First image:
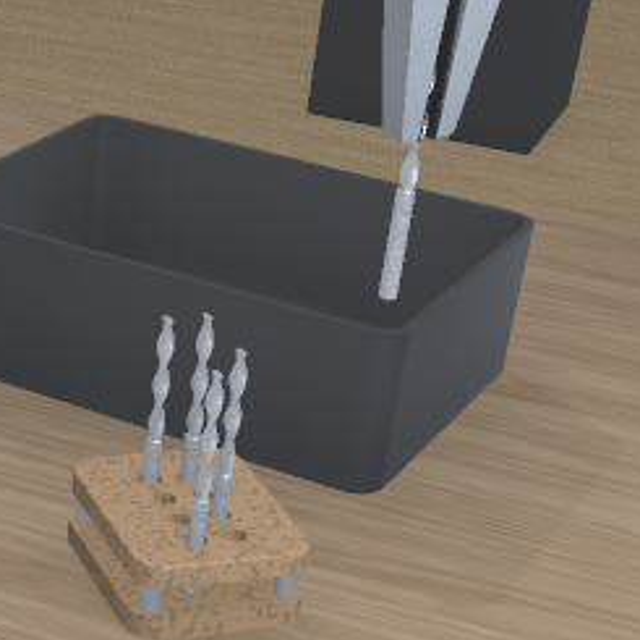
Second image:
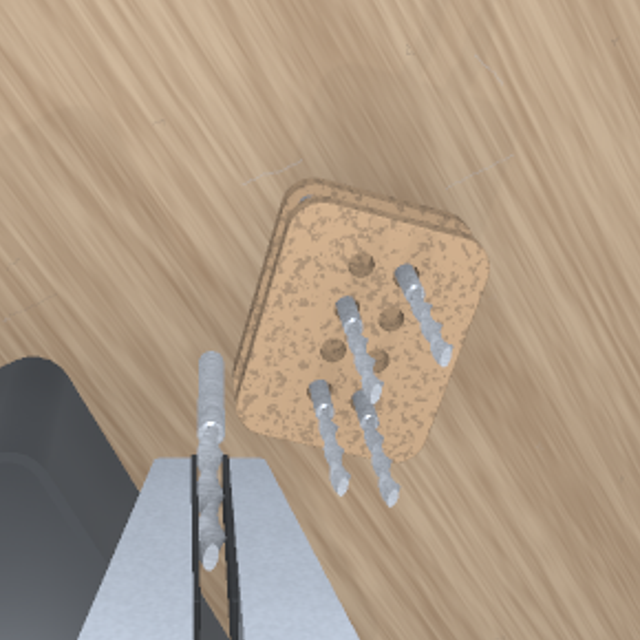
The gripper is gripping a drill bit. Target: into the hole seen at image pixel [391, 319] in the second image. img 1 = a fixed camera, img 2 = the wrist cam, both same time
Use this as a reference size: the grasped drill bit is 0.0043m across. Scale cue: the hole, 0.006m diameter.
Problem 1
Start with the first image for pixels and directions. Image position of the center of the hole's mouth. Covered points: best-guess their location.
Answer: (179, 518)

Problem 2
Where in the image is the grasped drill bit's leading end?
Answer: (387, 297)

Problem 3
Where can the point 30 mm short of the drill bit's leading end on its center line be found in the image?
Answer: (408, 174)

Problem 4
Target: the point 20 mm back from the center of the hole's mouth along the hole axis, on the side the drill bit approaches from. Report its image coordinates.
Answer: (188, 447)

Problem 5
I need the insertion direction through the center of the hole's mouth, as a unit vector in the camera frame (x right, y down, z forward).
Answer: [-0.05, 0.85, 0.52]

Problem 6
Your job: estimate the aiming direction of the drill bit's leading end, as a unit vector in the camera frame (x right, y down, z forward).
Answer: [-0.05, 0.87, 0.49]

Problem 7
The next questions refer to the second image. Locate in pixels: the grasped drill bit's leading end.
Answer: (211, 361)

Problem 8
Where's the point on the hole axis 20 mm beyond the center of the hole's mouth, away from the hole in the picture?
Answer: (406, 354)

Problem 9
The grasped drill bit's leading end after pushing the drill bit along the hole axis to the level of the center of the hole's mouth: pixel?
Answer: (205, 253)

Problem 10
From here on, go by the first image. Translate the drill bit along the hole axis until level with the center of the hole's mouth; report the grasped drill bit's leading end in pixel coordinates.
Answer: (349, 510)

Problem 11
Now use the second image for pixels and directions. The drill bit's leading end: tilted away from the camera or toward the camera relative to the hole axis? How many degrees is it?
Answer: toward, 1°

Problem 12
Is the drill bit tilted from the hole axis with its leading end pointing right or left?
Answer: right

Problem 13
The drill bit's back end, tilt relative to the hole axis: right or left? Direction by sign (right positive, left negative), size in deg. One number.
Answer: -2

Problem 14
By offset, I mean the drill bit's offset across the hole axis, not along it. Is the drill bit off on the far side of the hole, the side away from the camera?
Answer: No

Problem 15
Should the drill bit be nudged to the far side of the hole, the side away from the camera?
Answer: Yes
